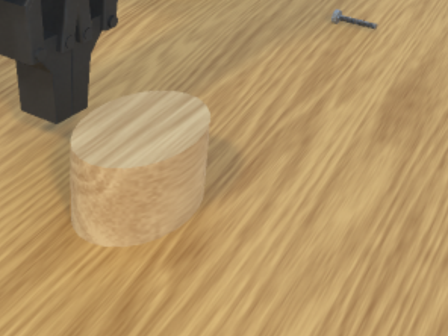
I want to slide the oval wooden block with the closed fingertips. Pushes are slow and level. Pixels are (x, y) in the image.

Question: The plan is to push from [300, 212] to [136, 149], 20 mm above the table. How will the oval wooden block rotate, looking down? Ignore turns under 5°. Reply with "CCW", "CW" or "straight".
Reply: straight
